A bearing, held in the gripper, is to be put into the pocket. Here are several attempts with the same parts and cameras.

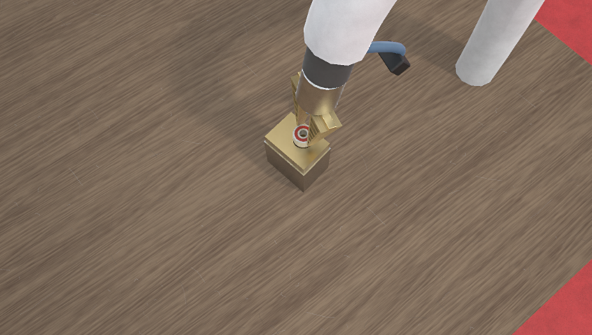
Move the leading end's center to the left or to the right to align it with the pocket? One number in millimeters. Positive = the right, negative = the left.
0.0
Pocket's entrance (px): (303, 138)
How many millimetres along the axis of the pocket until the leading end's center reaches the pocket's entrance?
Hard to tell at this size: probably 0 to 12 mm. A closer look would settle it.

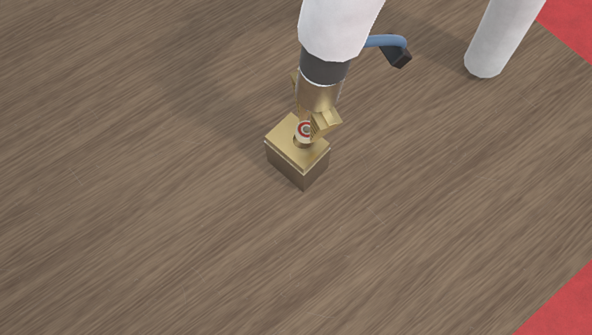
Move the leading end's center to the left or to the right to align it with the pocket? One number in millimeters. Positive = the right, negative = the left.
-3.4
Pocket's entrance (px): (303, 138)
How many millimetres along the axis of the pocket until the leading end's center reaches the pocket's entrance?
Hard to tell at this size: probably 0 to 21 mm. A closer look would settle it.

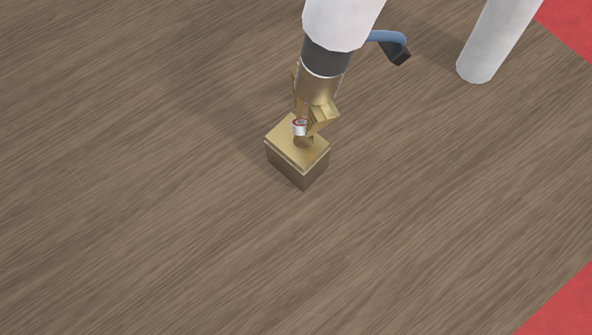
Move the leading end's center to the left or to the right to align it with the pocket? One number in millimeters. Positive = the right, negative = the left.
3.0
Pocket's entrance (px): (303, 138)
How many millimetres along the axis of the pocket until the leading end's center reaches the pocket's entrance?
Hard to tell at this size: probably 0 to 27 mm. A closer look would settle it.

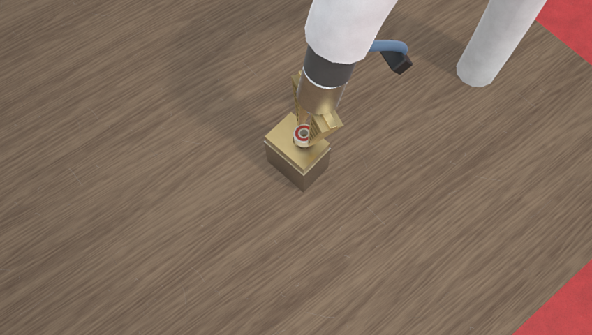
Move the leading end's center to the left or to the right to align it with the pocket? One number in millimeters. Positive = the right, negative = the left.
-1.8
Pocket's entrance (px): (303, 138)
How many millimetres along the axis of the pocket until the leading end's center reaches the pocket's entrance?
Hard to tell at this size: probably 0 to 17 mm. A closer look would settle it.

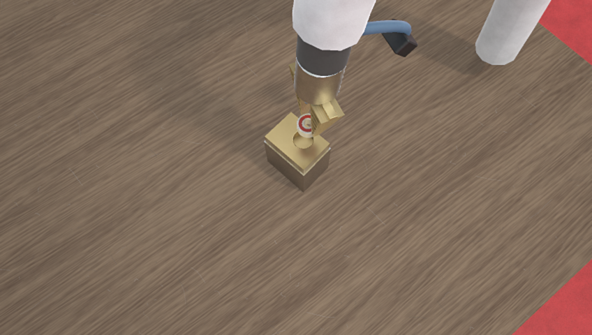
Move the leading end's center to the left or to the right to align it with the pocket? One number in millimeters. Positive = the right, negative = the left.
-7.2
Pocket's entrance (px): (303, 138)
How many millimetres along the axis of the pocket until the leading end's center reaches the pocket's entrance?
Hard to tell at this size: probably 0 to 49 mm. A closer look would settle it.

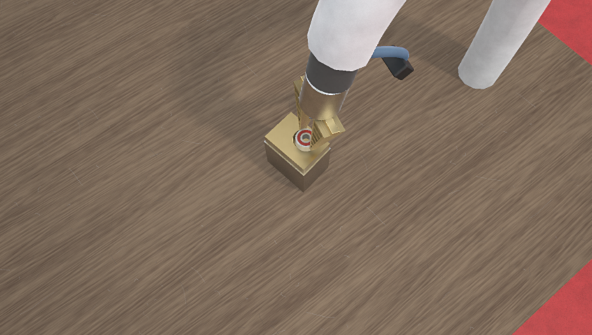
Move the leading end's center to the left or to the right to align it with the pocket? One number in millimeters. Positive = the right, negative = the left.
-4.4
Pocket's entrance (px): (303, 138)
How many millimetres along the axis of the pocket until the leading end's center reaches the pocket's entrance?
Hard to tell at this size: probably 0 to 10 mm. A closer look would settle it.

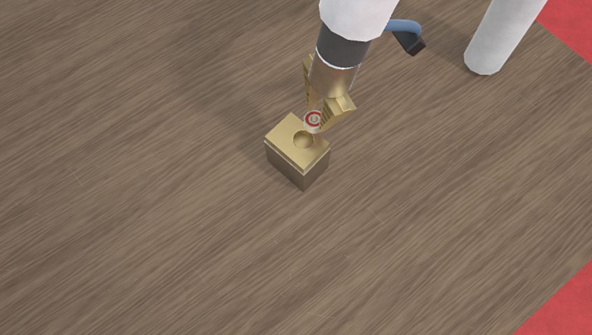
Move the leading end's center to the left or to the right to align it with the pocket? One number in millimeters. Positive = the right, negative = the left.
-17.0
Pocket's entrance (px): (303, 138)
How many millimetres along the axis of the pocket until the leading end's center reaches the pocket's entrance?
Hard to tell at this size: probably 0 to 37 mm. A closer look would settle it.

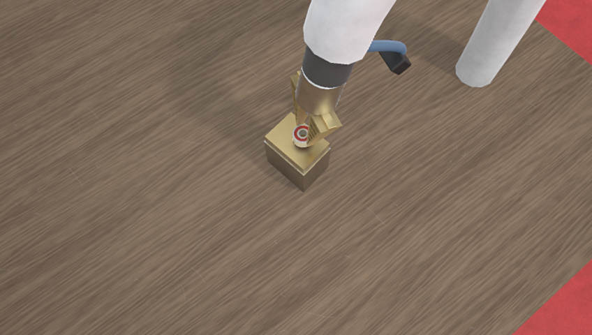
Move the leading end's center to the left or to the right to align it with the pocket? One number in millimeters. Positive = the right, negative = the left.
0.1
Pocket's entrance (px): (303, 138)
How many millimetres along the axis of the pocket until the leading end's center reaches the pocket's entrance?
Hard to tell at this size: probably 0 to 17 mm. A closer look would settle it.
